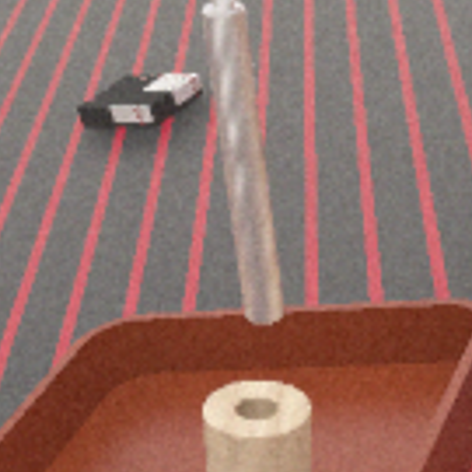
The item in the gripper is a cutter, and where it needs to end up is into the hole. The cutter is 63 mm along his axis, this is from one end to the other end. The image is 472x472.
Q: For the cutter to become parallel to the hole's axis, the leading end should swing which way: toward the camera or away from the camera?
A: away
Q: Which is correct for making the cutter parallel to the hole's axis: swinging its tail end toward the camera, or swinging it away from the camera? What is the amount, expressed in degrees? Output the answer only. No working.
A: toward, 3°
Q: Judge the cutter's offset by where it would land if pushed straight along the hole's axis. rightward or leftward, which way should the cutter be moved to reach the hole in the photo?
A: leftward
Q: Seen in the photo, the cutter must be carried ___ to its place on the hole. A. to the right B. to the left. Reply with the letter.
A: B
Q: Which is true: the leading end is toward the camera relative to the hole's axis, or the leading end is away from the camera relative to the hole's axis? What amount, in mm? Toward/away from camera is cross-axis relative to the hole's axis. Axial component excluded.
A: toward, 0.8 mm
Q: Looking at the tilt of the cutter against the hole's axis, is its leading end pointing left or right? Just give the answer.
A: right
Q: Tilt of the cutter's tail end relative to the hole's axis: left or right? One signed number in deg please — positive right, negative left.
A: -5
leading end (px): (265, 317)
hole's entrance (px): (257, 408)
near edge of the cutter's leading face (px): (265, 325)
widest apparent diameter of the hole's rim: 43 px
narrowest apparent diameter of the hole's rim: 23 px
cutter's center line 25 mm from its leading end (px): (228, 47)
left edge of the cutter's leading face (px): (245, 319)
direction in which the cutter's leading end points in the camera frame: [0.04, 0.83, 0.56]
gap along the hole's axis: 10.5 mm
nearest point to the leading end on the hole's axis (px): (253, 313)
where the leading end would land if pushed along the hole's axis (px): (268, 412)
